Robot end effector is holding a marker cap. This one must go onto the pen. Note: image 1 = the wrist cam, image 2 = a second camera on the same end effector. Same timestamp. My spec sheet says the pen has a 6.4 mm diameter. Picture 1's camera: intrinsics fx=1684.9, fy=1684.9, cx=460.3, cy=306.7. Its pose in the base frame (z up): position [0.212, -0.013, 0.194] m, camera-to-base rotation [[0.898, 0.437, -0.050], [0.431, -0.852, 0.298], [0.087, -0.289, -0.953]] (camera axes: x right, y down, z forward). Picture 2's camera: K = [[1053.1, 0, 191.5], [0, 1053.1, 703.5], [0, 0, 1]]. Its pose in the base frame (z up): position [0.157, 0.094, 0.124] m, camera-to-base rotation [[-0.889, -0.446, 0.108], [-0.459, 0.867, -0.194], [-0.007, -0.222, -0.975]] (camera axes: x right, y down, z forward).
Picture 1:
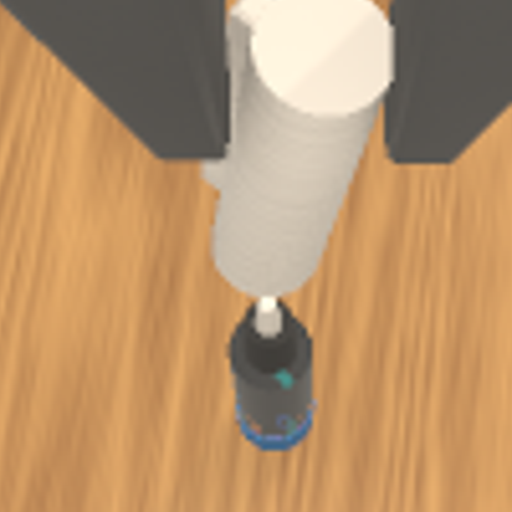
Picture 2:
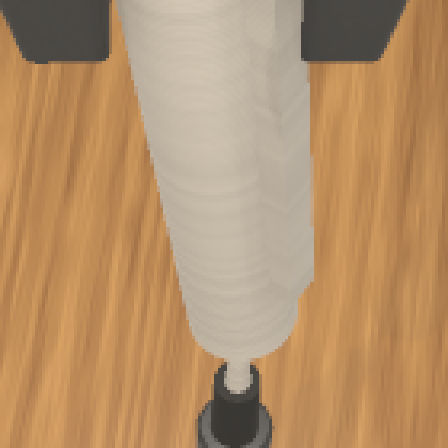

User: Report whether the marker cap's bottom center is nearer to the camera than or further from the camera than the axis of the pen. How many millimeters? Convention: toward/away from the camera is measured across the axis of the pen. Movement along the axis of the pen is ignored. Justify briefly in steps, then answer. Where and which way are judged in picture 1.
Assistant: Picture 1: bottom at (266, 246), pen at (267, 302)
Picture 2: bottom at (243, 313), pen at (239, 346)
Let g be the gap along the axis, d the offset away from picture 1's camera, and s the offset to the right in picture 1
s ≈ 0.3 mm
In picture 1 it looks 5.9 mm out along the axis: 0.29 g + 0.96 d = 5.9
In picture 2 it looks 3.3 mm out along the axis: 0.52 g - 0.84 d - 0.12 s = 3.3
Solving: g = 11.0 mm, d = 2.8 mm
Answer: 2.8 mm further
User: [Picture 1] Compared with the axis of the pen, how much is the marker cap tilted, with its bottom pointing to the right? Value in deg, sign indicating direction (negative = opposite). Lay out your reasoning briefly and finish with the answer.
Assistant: Bottom at (266, 246)
30 mm back along its center line: (299, 134)
If it were straight, that would be at (258, 134)
The difference has a component of 40.9 px to the right
At about 11.55 px/mm, that's 40.9 / 11.55 = 3.5 mm
Its top leans asin(3.5 / 30) = 7° that way, so its bottom points to the left
Answer: -7
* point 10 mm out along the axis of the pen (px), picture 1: (265, 274)
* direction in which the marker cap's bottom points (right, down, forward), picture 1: [-0.20, 0.29, 0.93]
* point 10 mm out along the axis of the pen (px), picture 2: (243, 293)
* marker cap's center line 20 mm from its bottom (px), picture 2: (224, 177)
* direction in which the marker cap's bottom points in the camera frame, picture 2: [0.13, 0.22, 0.97]
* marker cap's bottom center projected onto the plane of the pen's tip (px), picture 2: (239, 369)
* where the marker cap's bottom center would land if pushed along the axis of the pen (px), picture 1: (268, 278)
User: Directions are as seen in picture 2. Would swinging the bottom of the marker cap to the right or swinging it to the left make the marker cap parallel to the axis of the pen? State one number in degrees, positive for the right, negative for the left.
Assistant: -7
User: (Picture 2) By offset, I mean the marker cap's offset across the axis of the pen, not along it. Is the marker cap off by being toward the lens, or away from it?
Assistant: Toward the lens, 2.8 mm.
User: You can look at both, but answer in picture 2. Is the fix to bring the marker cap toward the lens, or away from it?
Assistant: Away from the lens, 2.8 mm.
